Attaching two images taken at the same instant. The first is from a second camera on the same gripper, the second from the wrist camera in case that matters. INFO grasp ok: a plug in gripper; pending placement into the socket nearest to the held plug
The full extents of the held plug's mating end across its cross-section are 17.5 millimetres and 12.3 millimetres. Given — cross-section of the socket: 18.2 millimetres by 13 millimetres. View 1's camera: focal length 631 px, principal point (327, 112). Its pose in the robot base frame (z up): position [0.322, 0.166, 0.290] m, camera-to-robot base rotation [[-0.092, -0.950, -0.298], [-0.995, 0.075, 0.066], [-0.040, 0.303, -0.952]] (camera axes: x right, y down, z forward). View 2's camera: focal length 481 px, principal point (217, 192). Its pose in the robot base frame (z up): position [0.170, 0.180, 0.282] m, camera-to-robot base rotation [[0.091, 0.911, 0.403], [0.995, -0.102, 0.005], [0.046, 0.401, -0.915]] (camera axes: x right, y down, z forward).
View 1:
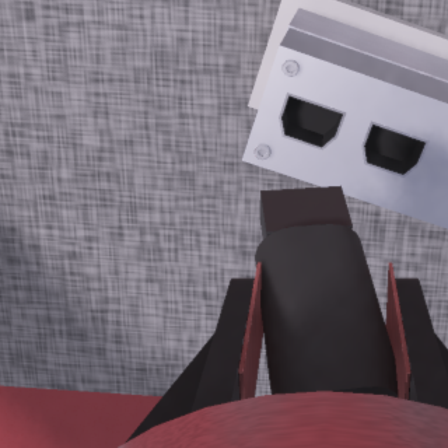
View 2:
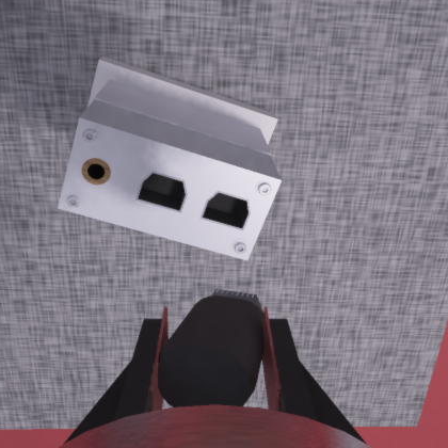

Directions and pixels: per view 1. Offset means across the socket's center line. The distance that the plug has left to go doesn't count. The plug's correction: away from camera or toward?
Away from the camera.
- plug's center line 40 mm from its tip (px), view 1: (333, 377)
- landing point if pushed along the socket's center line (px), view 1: (316, 116)

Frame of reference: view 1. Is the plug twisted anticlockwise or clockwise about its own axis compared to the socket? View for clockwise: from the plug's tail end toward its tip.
anticlockwise

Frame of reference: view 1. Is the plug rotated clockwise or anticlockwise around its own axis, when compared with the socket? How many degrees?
anticlockwise, 15 deg
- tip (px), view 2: (234, 311)
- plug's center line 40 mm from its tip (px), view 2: (208, 368)

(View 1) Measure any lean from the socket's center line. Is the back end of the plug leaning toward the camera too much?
No

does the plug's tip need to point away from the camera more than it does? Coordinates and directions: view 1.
yes

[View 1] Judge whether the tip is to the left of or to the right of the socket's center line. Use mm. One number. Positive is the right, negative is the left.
2

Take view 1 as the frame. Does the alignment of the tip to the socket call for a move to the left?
yes
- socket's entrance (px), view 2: (227, 210)
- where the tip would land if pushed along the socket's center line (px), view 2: (222, 215)
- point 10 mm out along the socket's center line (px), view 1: (307, 133)
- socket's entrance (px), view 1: (309, 123)
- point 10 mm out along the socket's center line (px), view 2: (229, 220)
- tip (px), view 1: (299, 207)

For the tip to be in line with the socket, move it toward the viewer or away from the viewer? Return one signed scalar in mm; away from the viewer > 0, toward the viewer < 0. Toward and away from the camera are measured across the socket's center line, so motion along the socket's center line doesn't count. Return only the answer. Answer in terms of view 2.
-2

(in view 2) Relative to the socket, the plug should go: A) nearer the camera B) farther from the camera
A
